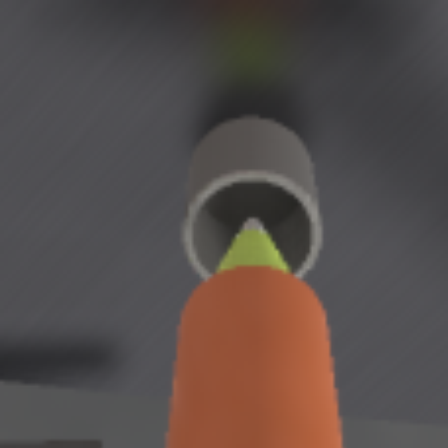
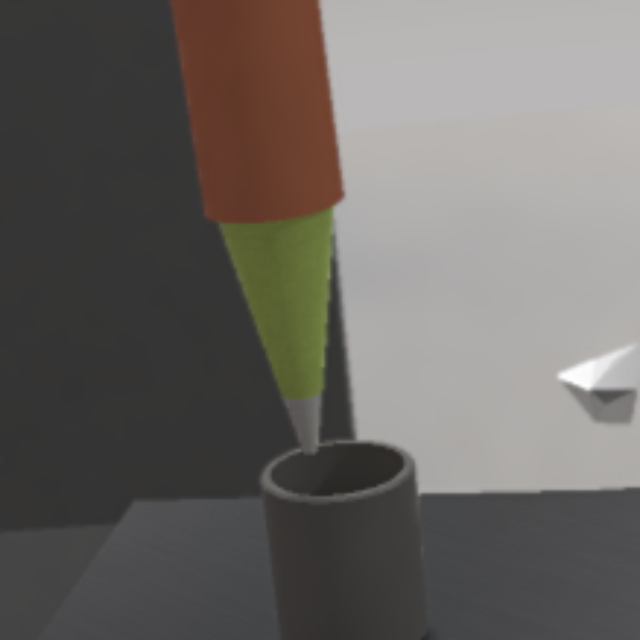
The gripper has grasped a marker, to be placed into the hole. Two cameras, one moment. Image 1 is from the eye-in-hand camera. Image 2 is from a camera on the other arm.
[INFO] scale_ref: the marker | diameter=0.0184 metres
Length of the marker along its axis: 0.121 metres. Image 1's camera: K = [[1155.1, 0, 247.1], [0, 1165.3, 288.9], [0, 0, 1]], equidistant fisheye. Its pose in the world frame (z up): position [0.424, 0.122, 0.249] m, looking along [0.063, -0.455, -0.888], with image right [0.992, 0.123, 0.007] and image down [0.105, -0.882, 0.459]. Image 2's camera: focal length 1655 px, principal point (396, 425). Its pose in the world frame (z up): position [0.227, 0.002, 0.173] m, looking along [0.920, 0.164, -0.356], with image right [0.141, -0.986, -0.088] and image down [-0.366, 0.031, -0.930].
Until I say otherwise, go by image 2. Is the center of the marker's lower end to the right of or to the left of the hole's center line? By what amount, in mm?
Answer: 3 mm left

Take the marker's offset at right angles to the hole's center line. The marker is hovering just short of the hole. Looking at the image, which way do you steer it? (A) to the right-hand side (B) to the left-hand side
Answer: A

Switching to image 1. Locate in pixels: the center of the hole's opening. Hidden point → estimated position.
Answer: (252, 236)

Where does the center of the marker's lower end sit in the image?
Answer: (252, 223)

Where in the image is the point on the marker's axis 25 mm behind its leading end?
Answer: (253, 296)

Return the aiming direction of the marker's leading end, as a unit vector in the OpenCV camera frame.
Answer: [0.00, -0.44, 0.90]

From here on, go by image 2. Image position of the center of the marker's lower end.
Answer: (310, 451)

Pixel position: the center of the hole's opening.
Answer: (337, 468)

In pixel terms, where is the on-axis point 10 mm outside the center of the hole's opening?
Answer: (330, 400)

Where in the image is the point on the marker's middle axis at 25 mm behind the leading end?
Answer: (285, 278)

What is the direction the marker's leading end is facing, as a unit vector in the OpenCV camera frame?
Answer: [0.11, 0.92, 0.36]

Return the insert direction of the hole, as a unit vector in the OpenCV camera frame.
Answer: [0.09, 0.93, 0.36]

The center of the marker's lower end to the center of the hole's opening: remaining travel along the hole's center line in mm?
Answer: 3 mm

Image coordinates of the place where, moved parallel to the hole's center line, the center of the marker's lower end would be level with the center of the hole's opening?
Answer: (312, 470)

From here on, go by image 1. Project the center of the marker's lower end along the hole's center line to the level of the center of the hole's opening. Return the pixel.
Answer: (252, 215)
